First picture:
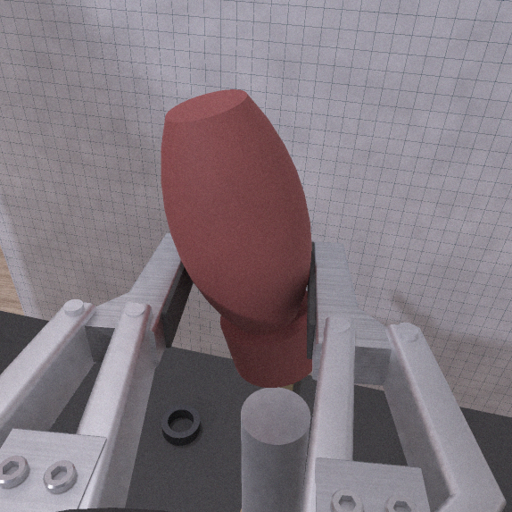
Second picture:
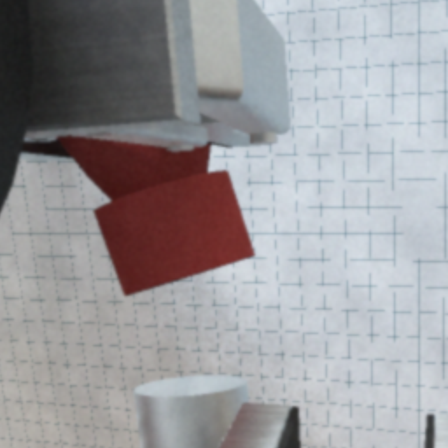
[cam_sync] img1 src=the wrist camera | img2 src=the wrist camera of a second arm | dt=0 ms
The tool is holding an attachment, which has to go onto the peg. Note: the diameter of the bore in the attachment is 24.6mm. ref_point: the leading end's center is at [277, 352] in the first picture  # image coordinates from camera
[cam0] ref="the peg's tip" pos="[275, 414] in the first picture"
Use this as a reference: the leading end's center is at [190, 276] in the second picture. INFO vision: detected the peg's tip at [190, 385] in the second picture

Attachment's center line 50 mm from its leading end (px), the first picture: [241, 226]
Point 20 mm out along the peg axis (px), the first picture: [277, 373]
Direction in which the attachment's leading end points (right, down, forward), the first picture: [0.23, 0.80, 0.55]
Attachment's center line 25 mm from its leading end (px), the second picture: [150, 160]
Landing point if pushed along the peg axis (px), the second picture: [200, 379]
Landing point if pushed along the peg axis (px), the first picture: [275, 398]

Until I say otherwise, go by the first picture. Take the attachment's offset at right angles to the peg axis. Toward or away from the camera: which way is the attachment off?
Away from the camera

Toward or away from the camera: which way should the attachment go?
Toward the camera

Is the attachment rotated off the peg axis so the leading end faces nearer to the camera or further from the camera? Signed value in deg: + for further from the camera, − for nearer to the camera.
+3

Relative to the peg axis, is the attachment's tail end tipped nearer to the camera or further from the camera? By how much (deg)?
Nearer, 3 degrees

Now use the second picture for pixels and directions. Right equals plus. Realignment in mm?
-2 mm
